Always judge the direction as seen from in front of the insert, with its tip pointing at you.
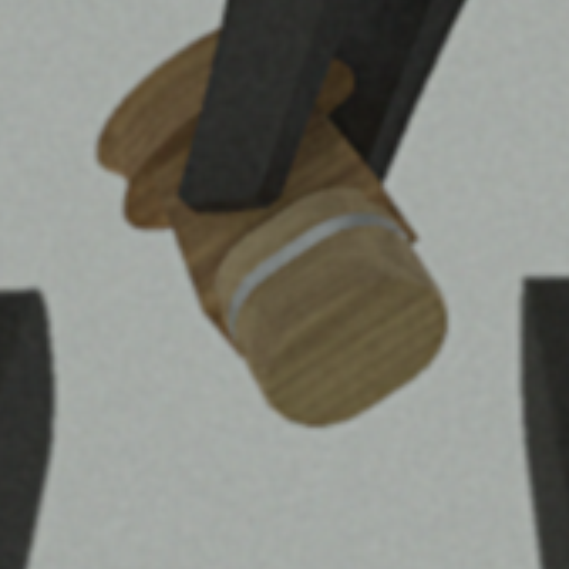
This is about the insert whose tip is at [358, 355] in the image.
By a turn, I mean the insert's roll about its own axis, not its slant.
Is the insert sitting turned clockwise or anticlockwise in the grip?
Clockwise
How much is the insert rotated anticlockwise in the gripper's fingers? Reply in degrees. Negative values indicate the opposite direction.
-11
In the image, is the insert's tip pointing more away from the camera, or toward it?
Toward
